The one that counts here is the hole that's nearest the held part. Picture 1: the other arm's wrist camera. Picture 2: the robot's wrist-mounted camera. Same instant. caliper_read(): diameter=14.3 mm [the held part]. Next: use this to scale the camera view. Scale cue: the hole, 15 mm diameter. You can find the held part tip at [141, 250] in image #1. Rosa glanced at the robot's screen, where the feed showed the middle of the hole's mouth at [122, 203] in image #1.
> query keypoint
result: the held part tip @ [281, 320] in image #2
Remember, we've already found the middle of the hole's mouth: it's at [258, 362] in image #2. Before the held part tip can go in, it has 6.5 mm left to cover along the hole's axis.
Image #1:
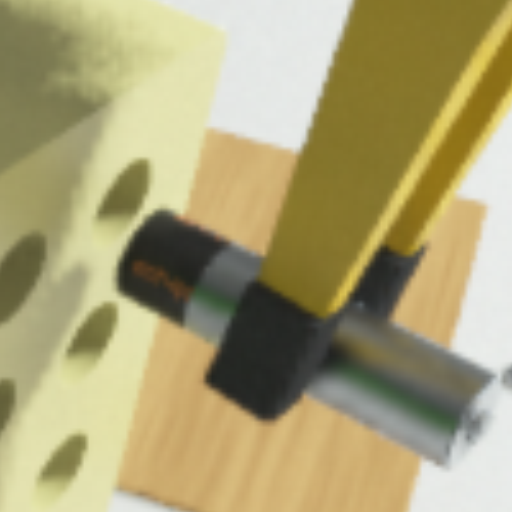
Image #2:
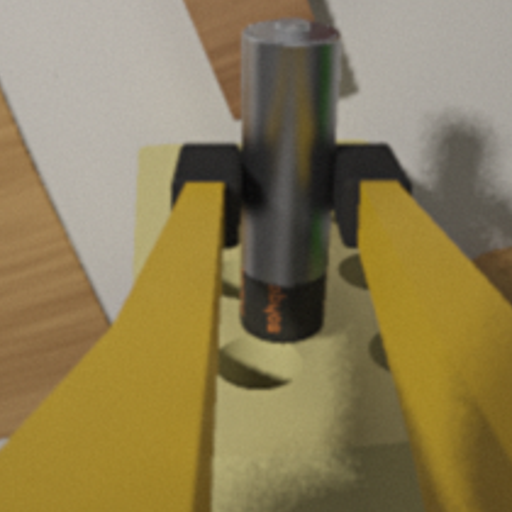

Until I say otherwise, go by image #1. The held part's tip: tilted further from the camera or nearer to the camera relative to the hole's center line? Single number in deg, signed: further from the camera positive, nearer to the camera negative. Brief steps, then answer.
If it were straight, the held part would be seen about 70° from end-on
It's seen about 70° from end-on
Its back end leans 70 - 70 = 0°
=> 0
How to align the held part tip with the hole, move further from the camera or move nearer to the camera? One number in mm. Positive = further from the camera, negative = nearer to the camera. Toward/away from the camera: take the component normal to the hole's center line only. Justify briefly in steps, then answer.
Image #1: tip at [141, 250], hole at [122, 203]
Image #2: tip at [281, 320], hole at [258, 362]
Let g be the gap along the axis, d the offset away from image #1's camera, and s the offset downward in image #1
s ≈ 4.8 mm
In image #1 it looks 5.4 mm out along the axis: 0.93 g + 0.36 d = 5.4
In image #2 it looks 3.8 mm across the axis (right is positive): -0.87 d + 0.5 s = 3.8
Solving: g = 6.4 mm, d = -1.6 mm
=> 1.6
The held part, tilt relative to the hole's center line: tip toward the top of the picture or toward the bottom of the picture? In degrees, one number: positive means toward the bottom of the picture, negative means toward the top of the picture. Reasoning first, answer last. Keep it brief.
Tip at [141, 250]
50 mm back along its center line: [475, 424]
If it were straight, that would be at [475, 424]
The difference has a component of 0.0 px toward the top of the picture
At about 7.73 px/mm, that's 0.0 / 7.73 = 0.0 mm
Its back end leans asin(0.0 / 50) = 0° that way
=> 0
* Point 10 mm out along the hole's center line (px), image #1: [182, 234]
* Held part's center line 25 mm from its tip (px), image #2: [287, 188]
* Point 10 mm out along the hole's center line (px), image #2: [259, 314]
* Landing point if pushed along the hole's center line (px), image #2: [280, 350]
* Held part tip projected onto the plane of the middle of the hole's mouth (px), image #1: [102, 230]
